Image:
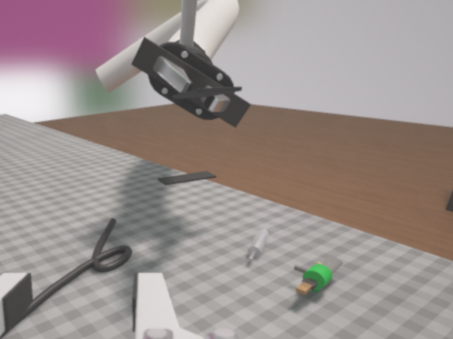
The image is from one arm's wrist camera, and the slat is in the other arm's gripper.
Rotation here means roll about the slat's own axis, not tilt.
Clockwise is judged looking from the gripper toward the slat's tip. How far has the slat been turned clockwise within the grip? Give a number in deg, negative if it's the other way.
31
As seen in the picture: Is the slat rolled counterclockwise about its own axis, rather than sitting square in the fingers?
Yes
